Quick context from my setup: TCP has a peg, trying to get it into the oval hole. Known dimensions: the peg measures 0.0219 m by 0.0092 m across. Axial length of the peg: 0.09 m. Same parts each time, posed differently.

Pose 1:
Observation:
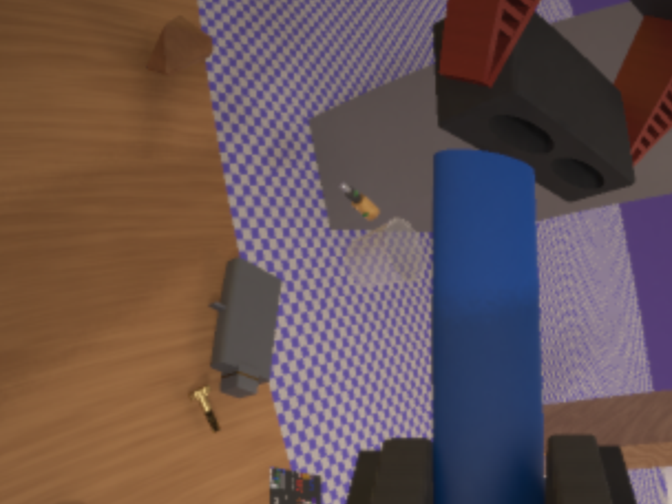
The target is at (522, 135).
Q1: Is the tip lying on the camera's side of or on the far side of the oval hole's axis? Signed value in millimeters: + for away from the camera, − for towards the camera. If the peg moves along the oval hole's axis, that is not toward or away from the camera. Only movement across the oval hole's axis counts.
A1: -12.1
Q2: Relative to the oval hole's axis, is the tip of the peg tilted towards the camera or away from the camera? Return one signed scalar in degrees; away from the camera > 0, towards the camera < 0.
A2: 4
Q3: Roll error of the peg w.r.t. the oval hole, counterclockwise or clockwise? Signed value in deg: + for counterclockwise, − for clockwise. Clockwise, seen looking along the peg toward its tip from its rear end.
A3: 31
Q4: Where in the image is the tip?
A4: (484, 163)

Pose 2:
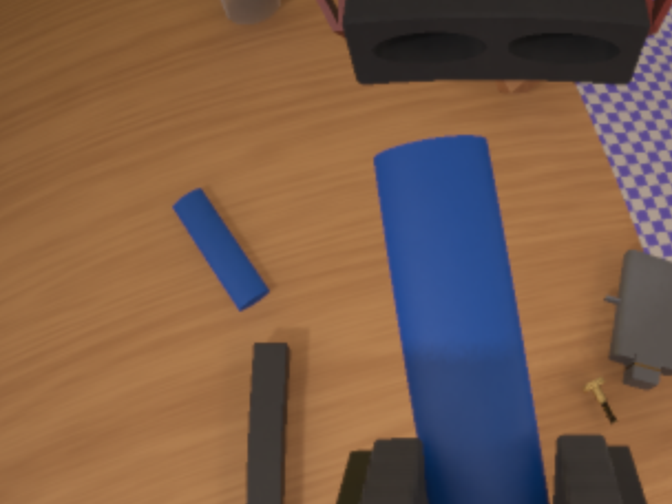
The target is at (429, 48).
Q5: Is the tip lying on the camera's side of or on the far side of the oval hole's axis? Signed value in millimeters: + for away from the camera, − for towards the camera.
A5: 4.4
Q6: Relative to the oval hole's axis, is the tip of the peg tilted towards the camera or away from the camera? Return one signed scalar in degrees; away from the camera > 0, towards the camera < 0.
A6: -7
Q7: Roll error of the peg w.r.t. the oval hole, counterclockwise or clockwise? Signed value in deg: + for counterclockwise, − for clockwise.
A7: 1
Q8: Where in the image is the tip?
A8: (430, 148)

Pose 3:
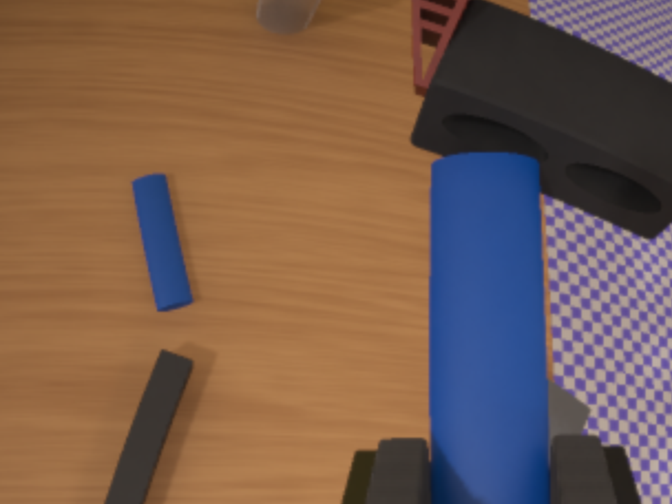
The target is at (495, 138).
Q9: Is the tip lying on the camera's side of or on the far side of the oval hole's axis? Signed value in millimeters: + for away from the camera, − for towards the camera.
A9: 4.9
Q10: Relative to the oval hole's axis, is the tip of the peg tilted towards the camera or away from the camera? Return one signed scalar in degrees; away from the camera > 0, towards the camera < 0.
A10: -7
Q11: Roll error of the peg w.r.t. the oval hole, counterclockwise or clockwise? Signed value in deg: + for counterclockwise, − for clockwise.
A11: 17
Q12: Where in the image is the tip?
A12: (484, 163)

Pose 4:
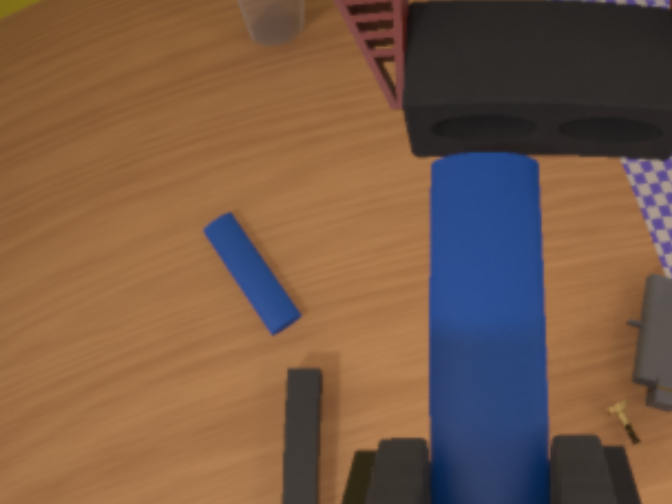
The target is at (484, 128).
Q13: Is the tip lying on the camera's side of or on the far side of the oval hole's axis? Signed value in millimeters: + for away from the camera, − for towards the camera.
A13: 0.0
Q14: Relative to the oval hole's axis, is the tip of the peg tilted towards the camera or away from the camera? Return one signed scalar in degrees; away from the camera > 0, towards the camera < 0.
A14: 0
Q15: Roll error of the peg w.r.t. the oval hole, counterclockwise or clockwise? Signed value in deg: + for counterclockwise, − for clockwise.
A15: 0
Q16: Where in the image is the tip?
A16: (484, 163)

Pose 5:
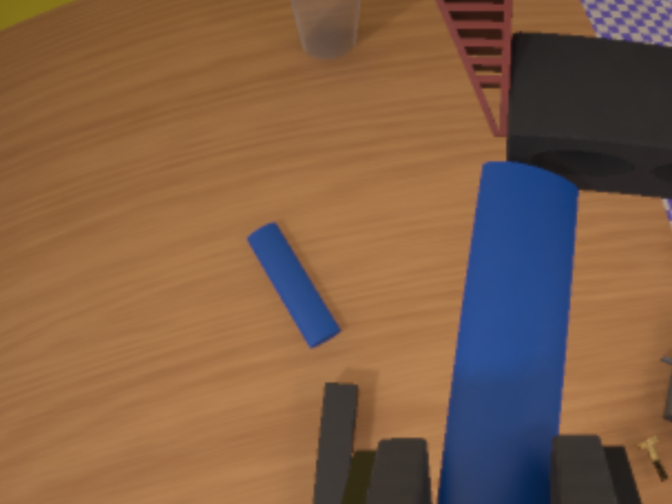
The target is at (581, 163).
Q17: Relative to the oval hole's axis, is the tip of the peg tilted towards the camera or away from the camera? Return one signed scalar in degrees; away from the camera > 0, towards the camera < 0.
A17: 3
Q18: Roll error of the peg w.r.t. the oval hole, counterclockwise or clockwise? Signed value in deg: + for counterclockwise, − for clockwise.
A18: -19
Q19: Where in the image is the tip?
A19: (531, 179)

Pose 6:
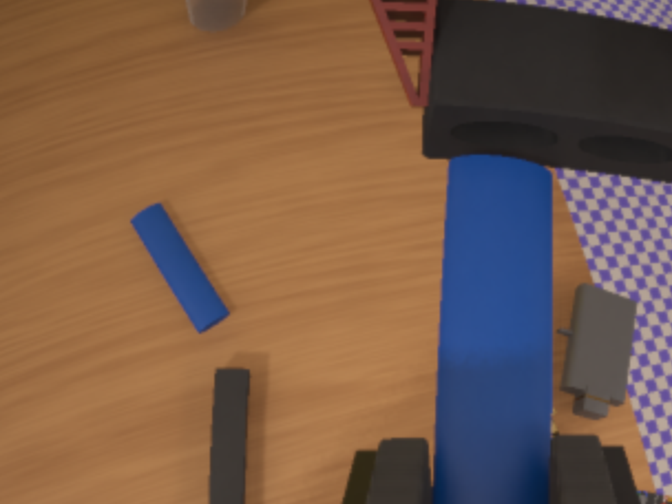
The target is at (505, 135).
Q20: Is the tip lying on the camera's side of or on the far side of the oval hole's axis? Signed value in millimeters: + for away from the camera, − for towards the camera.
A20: 4.3
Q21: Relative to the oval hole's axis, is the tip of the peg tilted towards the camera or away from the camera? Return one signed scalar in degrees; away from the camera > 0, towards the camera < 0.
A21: 2
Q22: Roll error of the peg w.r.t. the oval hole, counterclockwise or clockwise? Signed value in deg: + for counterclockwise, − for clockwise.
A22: -2
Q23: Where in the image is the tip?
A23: (501, 168)

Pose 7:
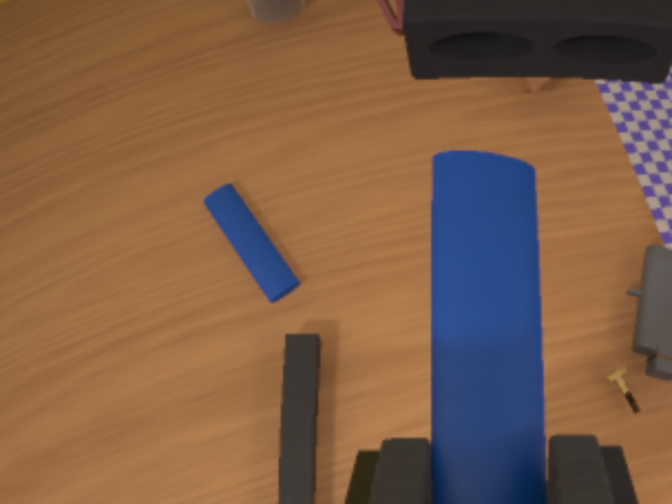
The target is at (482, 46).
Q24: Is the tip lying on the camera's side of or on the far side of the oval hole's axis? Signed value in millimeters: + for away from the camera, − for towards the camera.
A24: 5.5
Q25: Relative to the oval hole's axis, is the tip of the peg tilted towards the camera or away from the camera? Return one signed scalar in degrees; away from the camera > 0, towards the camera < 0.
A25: 0
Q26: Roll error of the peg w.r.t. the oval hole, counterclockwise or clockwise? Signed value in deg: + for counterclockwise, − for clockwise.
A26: -19
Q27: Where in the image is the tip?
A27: (484, 163)

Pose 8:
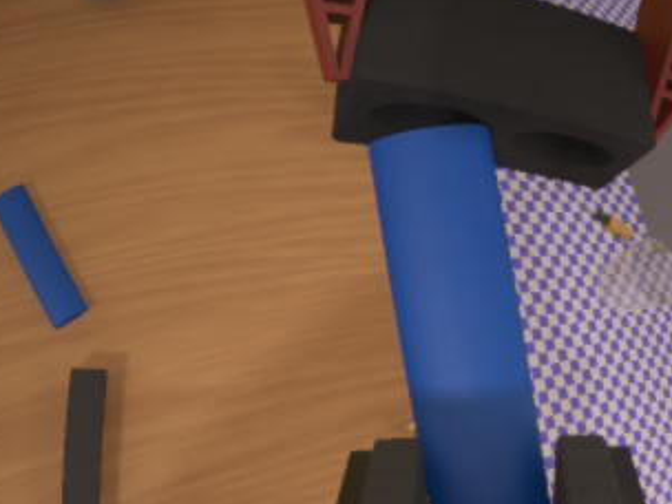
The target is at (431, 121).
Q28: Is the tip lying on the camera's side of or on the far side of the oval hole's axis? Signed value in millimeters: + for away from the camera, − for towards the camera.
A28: 1.8
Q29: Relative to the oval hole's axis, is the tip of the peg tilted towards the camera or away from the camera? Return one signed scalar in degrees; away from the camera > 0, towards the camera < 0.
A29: -14
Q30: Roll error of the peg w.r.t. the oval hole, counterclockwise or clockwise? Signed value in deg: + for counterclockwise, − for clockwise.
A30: 18
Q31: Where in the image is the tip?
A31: (428, 136)
